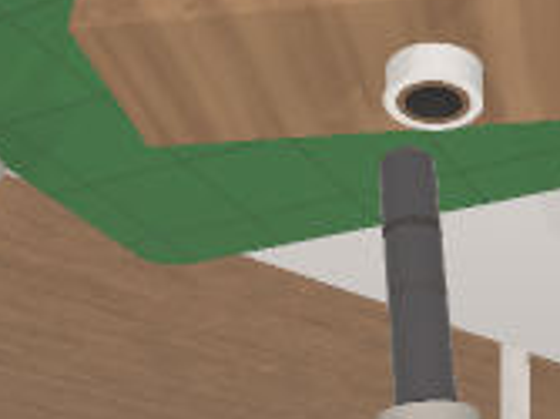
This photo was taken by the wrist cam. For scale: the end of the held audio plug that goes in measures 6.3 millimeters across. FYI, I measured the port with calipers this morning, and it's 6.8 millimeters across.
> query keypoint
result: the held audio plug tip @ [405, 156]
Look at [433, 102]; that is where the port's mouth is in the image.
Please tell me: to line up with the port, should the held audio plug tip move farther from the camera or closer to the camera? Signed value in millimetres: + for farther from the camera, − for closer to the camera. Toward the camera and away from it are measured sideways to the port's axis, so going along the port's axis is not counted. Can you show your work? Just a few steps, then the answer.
Tip at [405, 156], port at [433, 102]
Gap along the axis ≈ 9.4 mm
Pushed straight in, it lands at [409, 87]
Its miss has a component of 14.6 px closer to the camera
Scale that way ≈ 4.99 px/mm
Offset = 14.6 / 4.99 = 2.9 mm
Answer: 2.9
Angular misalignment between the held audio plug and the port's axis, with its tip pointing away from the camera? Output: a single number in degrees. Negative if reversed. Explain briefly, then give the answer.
If it were straight, the held audio plug would be seen about 58° from end-on
It's seen about 60° from end-on
Its rear end leans 60 - 58 = 2° farther from the camera, so its tip points closer to the camera
Answer: -2
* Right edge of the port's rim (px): [462, 104]
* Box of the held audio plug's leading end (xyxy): [386, 146, 425, 165]
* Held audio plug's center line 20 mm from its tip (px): [419, 323]
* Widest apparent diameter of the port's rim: 58 px
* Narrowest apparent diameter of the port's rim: 33 px
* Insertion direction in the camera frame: [0.06, -0.88, 0.46]
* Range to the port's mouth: 13.3 cm
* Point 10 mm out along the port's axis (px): [430, 175]
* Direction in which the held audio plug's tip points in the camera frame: [-0.05, -0.90, 0.43]
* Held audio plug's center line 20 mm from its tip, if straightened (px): [397, 320]
